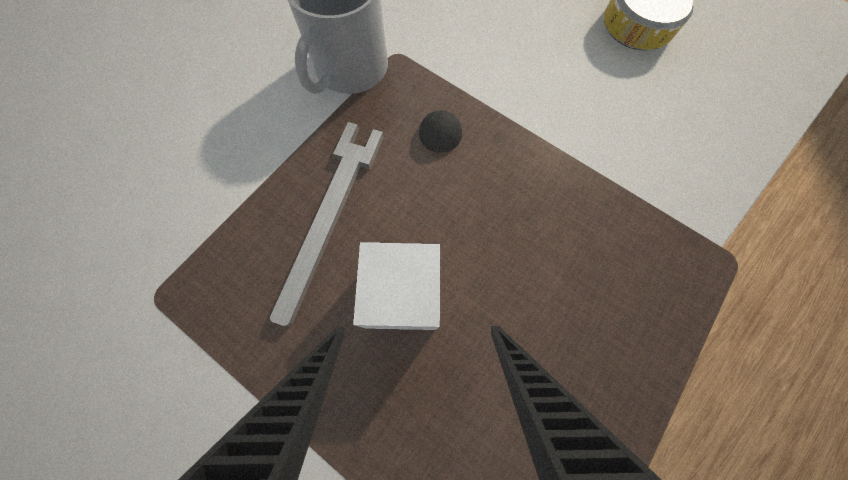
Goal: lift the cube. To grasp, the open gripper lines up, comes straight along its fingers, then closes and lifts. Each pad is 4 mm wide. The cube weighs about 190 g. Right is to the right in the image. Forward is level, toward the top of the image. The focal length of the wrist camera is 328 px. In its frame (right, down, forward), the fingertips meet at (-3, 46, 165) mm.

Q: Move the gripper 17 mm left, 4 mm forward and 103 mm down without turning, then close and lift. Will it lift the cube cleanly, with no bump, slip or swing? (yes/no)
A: no

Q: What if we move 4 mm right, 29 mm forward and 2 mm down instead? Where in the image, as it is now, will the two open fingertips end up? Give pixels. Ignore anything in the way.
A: (357, 274) and (494, 273)

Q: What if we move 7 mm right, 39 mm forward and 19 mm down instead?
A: (367, 264) and (491, 263)

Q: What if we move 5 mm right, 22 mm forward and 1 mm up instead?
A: (355, 287) and (497, 286)

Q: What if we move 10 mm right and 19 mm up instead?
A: (358, 329) and (522, 328)
